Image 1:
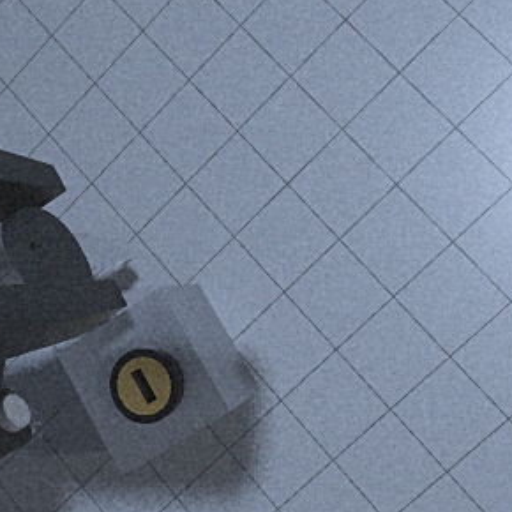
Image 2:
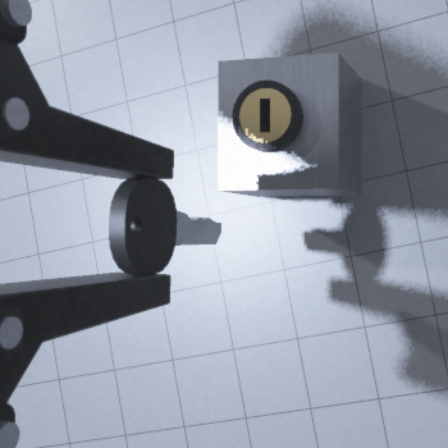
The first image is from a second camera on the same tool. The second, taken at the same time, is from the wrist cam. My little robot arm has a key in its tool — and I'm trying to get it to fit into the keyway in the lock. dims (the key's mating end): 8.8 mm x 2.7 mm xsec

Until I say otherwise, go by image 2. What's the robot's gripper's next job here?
Shift the key 32.9 mm toward the top of the picture and 6.2 mm to the near side. Then guide it straight in.
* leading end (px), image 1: (128, 256)
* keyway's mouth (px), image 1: (143, 386)
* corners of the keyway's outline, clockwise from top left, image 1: (130, 373), (139, 367), (157, 398), (147, 404)
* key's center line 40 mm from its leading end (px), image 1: (37, 255)
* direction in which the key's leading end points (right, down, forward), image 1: [0.23, 0.02, 0.97]
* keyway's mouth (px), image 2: (265, 115)
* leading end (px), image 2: (216, 227)
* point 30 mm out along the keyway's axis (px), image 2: (216, 90)
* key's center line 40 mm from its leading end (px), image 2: (134, 225)
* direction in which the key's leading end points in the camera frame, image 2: [0.23, 0.02, 0.97]
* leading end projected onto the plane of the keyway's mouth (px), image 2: (217, 227)
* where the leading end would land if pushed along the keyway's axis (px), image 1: (129, 256)
